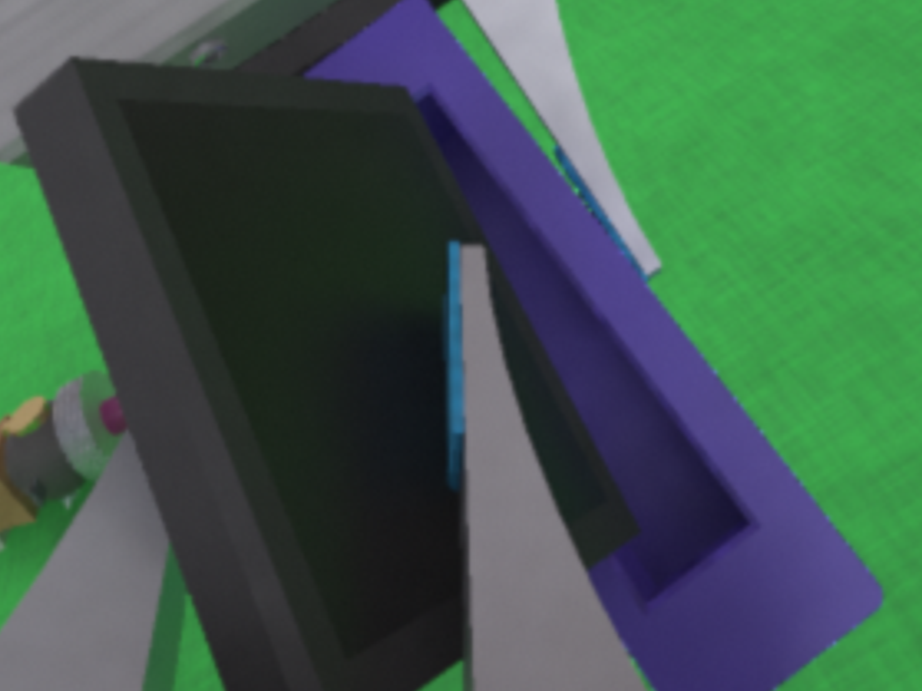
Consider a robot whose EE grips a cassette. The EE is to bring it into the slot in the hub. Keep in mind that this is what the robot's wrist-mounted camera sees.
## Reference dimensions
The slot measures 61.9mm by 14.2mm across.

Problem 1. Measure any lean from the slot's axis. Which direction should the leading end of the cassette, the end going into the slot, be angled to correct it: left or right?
left
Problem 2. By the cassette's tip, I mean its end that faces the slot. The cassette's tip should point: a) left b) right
a
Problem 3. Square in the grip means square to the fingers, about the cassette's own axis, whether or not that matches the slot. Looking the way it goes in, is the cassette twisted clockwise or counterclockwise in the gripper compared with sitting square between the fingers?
It's twisted counterclockwise in the gripper.
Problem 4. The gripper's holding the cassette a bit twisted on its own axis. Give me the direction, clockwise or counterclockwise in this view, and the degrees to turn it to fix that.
Clockwise, 33°
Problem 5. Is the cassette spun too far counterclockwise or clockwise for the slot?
Clockwise
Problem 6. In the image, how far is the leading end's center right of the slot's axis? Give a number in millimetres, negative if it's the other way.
-3.5
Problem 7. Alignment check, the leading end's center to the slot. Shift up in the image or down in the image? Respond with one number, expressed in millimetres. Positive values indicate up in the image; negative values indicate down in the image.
-1.5
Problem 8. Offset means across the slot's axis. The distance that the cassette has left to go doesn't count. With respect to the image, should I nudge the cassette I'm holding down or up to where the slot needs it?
down
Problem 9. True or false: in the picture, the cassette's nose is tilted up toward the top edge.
True
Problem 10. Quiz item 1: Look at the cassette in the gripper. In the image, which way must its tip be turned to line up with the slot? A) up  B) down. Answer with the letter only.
B
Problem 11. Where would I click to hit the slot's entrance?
[526, 322]
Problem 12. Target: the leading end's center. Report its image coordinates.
[492, 306]
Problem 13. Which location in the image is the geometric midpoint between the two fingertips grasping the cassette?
[342, 270]
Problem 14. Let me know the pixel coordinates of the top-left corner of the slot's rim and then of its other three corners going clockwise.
[341, 155], [428, 90], [751, 524], [646, 604]
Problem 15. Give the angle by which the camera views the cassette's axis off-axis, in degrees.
28 deg
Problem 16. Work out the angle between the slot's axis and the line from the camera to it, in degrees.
10 deg
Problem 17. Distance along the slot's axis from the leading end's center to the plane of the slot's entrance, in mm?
Can't tell exactly from nearly end-on: probably 0 to 7 mm. A side view would help.
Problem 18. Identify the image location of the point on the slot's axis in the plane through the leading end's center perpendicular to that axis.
[522, 319]
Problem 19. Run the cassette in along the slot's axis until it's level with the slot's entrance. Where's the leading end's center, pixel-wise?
[497, 309]
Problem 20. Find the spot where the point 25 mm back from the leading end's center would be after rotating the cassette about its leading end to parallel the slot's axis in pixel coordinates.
[448, 277]
